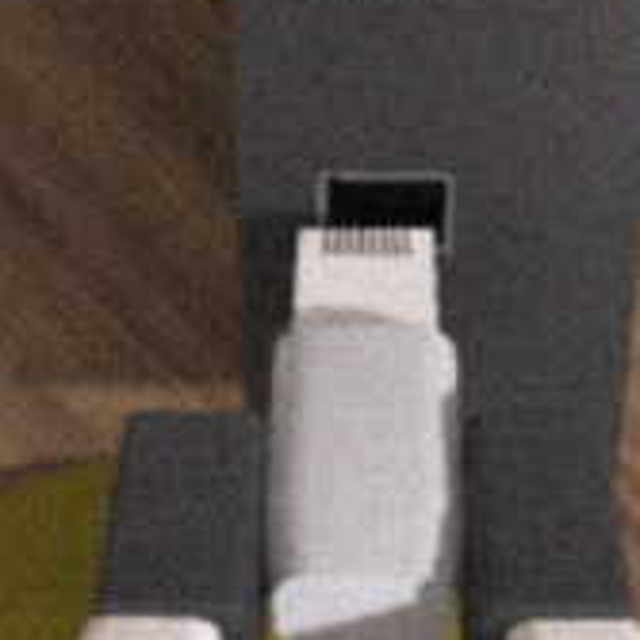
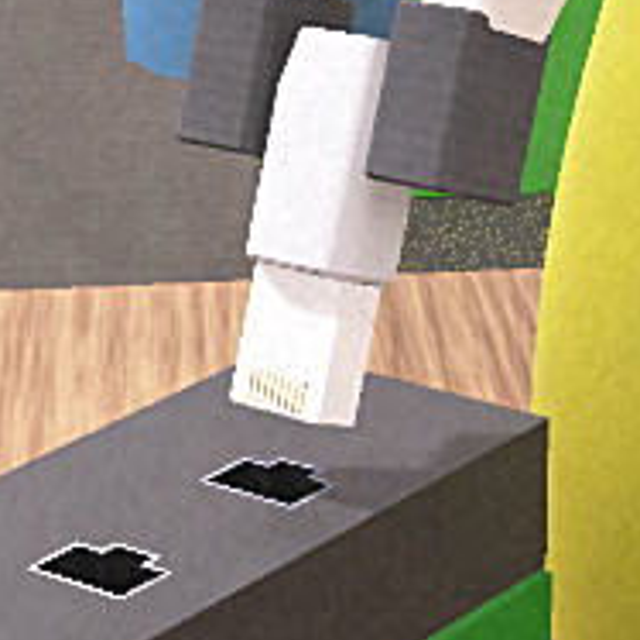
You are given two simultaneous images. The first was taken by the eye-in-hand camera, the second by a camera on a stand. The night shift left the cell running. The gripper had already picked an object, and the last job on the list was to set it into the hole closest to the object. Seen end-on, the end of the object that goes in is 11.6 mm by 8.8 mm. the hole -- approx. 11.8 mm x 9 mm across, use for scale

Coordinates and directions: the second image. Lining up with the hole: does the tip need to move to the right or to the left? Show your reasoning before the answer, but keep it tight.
Tip at (291,414), hole at (267,482)
Gap along the axis ≈ 7.4 mm
Pushed straight in, it lands at (293,479)
Its miss has a component of 25.4 px to the right
Scale that way ≈ 9.41 px/mm
Offset = 25.4 / 9.41 = 2.7 mm
=> Left
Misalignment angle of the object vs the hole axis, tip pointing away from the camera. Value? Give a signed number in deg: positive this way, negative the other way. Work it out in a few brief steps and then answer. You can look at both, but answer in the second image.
If it were straight, the object would be seen about 68° from end-on
It's seen about 85° from end-on
Its back end leans 85 - 68 = 17° further from the camera, so its tip points nearer to the camera
=> -17
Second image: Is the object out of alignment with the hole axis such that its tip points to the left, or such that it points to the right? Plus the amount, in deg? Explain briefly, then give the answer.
Tip at (291,414)
30 mm back along its center line: (348,127)
If it were straight, that would be at (283,134)
The difference has a component of 65.9 px to the right
At about 9.82 px/mm, that's 65.9 / 9.82 = 6.7 mm
Its back end leans asin(6.7 / 30) = 13° that way, so its tip points to the left
=> 13° left
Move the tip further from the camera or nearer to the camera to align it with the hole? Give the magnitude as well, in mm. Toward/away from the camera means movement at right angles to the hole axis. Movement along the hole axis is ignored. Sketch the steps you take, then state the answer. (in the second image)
The second image: tip at (291,414), hole at (267,482)
The first image: tip at (366,256), hole at (385,212)
Let g be the gap along the axis, d the offset away from the second image's camera, and s the offset to the right in the second image
s ≈ 2.7 mm
In the second image it looks 7.0 mm out along the axis: 0.92 g + 0.39 d = 7.0
In the first image it looks 4.0 mm out along the axis: 0.27 g + 0.76 d + 0.59 s = 4.0
Solving: g = 7.4 mm, d = 0.5 mm
=> 0.5 mm nearer
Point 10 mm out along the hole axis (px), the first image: (385,242)
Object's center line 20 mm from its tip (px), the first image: (364,416)
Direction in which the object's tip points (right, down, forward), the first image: [-0.01, -0.79, 0.62]
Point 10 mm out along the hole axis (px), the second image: (264,394)
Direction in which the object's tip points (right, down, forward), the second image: [-0.19, 0.96, 0.18]
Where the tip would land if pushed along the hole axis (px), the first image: (366,233)
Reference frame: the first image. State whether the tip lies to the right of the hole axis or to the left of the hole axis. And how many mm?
1.7 mm left
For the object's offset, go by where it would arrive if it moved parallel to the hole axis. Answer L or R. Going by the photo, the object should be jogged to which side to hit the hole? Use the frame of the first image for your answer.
R
